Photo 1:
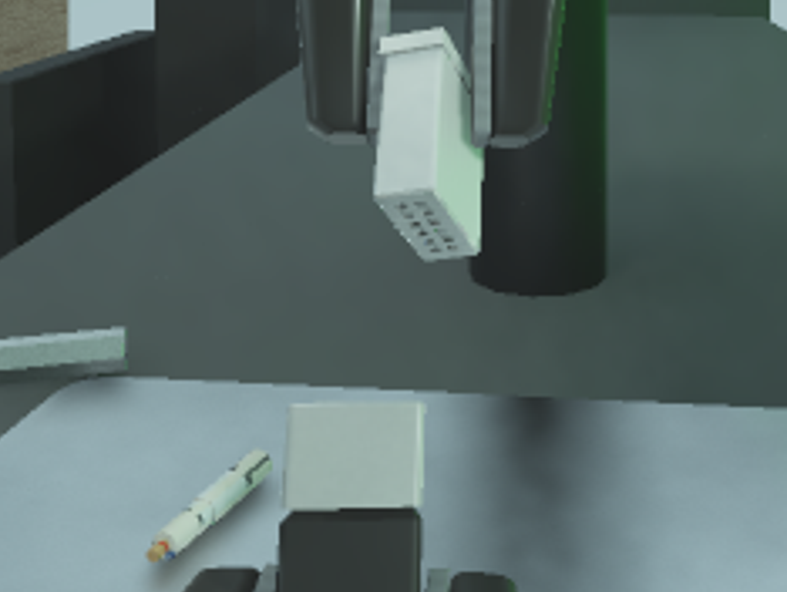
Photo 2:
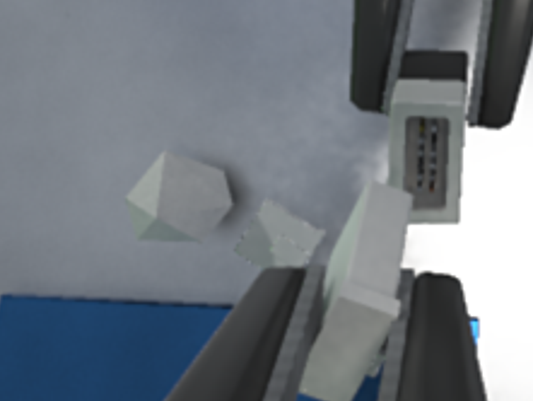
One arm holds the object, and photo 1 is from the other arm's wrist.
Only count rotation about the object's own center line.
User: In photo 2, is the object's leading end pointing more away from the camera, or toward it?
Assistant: Away
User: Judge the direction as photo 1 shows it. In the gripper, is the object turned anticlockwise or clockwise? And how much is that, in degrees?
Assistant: Anticlockwise, 21.2°
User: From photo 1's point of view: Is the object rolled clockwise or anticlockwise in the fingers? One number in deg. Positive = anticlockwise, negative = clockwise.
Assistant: 21.2
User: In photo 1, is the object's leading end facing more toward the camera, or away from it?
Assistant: Toward
